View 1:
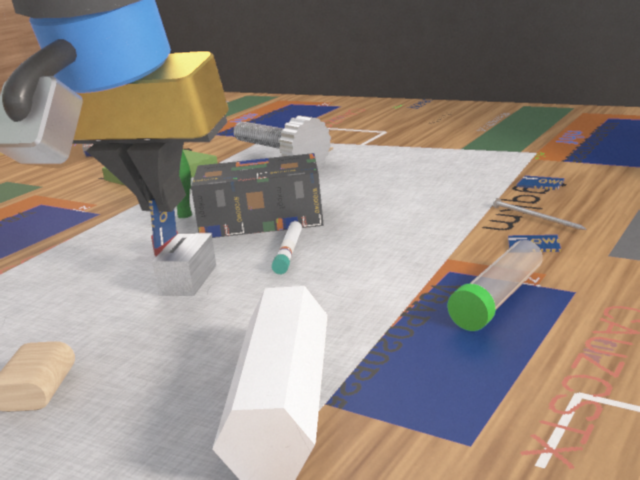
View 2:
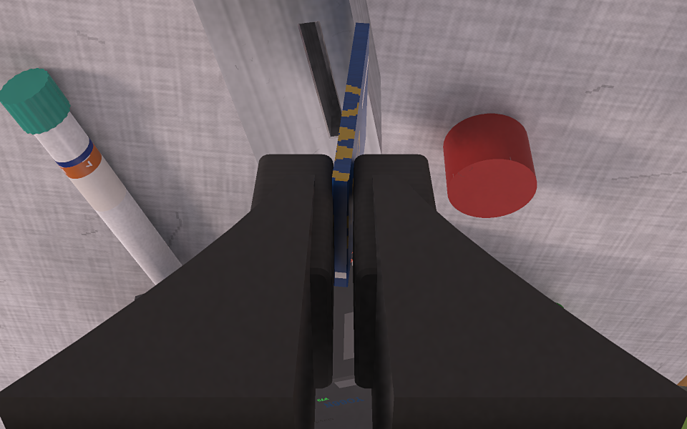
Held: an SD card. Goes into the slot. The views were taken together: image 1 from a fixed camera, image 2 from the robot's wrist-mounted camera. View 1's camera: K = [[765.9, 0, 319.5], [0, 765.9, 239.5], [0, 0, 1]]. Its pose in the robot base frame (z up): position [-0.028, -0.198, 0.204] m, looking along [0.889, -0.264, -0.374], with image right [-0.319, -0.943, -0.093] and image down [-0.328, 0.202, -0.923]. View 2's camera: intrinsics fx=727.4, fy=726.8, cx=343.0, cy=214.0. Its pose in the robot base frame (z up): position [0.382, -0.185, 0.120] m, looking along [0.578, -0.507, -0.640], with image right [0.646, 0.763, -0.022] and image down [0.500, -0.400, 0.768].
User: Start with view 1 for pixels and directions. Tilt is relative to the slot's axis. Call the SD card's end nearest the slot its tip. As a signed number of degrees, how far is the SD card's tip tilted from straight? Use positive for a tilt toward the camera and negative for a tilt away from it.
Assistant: -2°
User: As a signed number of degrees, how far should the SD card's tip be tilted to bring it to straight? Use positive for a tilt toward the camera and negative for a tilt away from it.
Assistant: +2°
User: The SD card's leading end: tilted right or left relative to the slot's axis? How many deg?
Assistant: Left, 4°
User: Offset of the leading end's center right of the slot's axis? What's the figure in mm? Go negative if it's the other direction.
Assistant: -7.0
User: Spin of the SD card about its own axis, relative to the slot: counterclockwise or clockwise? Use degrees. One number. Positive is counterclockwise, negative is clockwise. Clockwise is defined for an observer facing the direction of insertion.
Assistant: -11
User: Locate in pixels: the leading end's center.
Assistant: (165,241)
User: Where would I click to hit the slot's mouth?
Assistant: (177,245)
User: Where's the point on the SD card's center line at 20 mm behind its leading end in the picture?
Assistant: (162,212)
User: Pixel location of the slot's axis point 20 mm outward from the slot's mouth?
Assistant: (172,216)
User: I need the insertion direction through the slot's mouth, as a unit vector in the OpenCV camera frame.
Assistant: [0.09, 0.92, 0.37]
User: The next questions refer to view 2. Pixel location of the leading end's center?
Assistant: (361,83)
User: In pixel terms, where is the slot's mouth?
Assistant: (324,84)
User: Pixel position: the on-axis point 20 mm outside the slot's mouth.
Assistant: (319,170)
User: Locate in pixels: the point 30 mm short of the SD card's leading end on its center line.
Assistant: (342,227)
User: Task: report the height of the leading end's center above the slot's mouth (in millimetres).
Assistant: 3.6 mm
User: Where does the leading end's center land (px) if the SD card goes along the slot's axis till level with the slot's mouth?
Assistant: (361,69)
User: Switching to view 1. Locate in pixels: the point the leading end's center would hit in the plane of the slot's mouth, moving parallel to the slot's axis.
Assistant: (166,246)
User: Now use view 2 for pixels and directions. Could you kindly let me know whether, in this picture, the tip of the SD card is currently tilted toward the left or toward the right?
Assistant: The tip is tilted toward the right.
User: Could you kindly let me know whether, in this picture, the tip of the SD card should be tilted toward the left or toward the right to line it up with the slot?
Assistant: The tip should be tilted toward the left.
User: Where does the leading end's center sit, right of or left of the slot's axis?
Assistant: Right
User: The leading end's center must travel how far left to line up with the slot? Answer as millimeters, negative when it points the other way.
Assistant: 6.1
